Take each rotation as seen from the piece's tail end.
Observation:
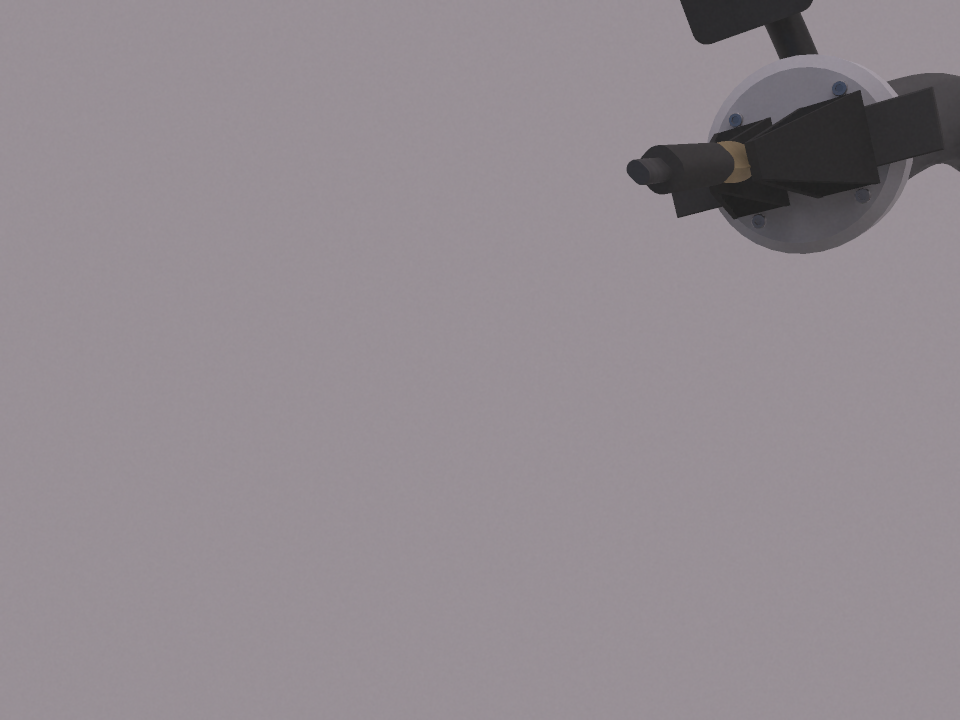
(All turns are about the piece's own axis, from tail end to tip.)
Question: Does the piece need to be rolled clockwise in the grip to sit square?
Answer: no
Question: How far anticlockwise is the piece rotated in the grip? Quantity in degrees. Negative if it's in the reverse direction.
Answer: -32
